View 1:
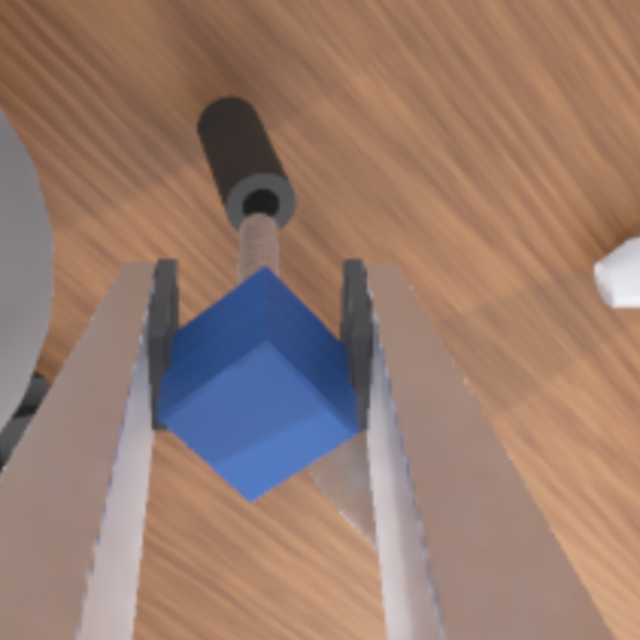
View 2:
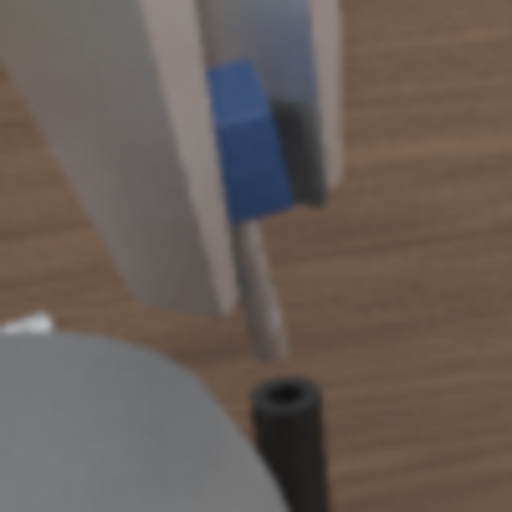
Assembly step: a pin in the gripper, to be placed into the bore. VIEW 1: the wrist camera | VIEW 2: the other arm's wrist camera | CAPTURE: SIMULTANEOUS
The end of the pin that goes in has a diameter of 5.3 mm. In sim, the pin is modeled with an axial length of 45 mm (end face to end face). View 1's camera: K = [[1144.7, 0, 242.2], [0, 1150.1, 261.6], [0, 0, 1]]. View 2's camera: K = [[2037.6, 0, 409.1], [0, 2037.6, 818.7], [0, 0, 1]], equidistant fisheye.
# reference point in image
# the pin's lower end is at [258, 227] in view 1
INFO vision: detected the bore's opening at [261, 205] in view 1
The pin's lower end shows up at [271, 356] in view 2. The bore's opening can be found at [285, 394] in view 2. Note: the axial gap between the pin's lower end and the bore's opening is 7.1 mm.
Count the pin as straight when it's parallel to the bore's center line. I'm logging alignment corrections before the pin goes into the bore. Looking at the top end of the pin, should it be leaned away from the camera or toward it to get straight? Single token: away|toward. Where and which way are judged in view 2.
away
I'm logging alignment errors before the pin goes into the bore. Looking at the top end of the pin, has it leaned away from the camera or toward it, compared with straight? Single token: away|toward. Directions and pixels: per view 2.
toward
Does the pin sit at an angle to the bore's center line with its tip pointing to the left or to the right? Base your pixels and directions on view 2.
Right
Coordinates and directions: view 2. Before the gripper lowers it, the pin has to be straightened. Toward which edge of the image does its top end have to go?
Right
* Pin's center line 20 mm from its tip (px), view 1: [258, 304]
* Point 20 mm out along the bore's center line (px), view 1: [290, 277]
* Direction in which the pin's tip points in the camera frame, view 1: [0.01, -0.50, 0.87]
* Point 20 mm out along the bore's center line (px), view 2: [274, 273]
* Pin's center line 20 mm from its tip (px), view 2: [242, 246]
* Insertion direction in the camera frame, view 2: [0.05, 0.74, 0.68]
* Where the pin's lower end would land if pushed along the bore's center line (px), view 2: [275, 399]
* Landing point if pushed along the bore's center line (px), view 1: [249, 203]
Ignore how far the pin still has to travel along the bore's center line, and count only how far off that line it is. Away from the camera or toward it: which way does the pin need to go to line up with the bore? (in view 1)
away
